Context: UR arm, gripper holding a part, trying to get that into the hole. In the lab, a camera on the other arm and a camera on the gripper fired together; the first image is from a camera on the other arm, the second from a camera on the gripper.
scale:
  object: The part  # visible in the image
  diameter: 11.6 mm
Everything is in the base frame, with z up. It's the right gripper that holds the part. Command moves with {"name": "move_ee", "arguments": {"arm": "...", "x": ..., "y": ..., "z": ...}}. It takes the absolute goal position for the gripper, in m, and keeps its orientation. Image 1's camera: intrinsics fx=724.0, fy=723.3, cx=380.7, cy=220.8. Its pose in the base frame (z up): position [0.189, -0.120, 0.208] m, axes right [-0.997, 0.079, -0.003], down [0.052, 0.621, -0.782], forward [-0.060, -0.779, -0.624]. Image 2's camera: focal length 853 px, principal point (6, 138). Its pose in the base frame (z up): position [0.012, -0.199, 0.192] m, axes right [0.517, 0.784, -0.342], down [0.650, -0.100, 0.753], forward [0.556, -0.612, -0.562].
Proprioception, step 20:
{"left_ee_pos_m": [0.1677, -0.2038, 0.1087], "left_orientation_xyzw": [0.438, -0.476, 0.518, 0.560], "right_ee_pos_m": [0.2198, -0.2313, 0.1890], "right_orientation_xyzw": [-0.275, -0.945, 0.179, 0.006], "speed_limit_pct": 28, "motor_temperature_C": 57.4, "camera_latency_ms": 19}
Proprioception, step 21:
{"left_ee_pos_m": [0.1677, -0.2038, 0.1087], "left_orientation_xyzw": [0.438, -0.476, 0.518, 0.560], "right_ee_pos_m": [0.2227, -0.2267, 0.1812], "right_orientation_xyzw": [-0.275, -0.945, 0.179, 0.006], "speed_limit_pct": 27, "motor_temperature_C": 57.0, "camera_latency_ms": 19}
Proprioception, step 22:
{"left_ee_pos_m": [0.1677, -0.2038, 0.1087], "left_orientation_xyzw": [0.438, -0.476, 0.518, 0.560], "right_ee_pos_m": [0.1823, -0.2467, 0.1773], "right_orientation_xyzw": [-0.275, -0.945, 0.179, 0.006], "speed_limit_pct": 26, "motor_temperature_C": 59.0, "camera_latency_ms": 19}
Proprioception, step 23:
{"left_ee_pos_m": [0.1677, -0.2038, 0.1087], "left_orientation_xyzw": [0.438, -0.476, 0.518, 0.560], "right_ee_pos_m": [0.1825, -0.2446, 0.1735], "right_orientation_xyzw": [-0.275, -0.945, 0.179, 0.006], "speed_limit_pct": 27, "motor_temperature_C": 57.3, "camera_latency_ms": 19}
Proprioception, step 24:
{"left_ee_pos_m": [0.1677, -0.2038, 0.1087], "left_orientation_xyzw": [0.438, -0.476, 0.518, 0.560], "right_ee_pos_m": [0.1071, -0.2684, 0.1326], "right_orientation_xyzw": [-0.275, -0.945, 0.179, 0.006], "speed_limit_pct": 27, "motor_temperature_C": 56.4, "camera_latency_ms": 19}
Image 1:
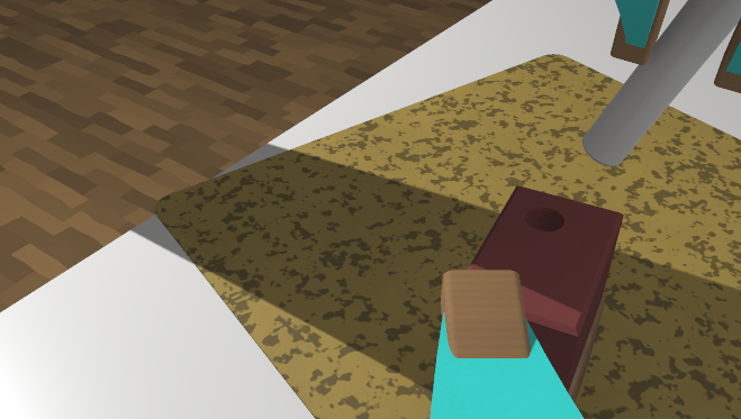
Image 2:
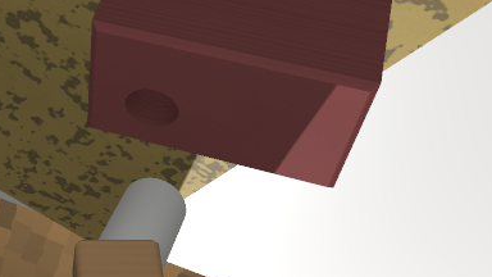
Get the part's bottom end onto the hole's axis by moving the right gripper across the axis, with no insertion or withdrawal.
{"name": "move_ee", "arguments": {"arm": "right", "x": 0.1138, "y": -0.2813, "z": 0.1326}}
